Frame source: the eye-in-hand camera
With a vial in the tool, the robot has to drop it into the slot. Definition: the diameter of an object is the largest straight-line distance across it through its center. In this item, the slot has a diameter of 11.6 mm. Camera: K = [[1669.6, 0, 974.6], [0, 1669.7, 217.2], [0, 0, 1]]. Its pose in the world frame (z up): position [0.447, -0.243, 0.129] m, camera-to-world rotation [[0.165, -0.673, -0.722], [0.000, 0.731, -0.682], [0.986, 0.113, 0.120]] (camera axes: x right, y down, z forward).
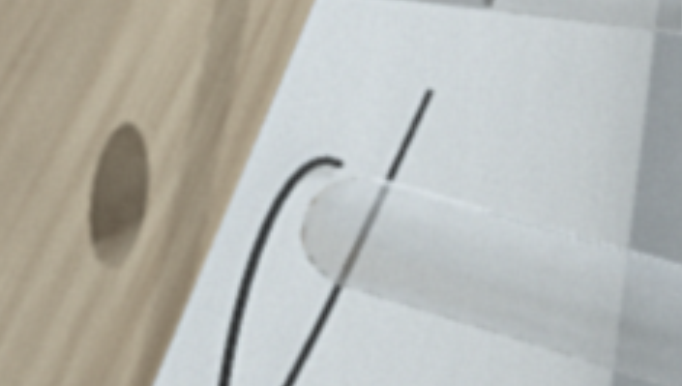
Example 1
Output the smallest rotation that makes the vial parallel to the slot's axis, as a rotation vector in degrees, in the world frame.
[20, -9, 0]
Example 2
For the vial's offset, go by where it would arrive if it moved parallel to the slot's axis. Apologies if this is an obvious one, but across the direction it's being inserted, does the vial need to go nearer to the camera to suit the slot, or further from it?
further
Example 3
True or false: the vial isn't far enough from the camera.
True
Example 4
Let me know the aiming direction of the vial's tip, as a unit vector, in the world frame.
[-0.16, -0.35, -0.92]
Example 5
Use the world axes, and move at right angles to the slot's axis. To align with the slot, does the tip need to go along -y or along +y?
-y
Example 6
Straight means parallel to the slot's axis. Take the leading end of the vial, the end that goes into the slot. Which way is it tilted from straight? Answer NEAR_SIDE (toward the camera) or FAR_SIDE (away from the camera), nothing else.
FAR_SIDE
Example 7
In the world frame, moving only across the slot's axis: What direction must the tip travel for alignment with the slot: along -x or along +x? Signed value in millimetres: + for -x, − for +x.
+2.1
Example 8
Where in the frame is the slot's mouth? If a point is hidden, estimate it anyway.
[120, 196]
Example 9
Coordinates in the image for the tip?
[314, 218]
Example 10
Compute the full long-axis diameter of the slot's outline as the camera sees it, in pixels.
148 px
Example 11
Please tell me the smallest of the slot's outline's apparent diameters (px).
57 px
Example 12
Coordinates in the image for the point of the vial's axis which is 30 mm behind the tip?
[661, 321]
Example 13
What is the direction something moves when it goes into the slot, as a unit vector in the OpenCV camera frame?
[-0.99, -0.11, -0.12]
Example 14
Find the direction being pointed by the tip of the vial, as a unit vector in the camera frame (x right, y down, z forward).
[-0.94, -0.25, 0.24]
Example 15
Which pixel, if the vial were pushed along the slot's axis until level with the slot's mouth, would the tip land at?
[106, 195]
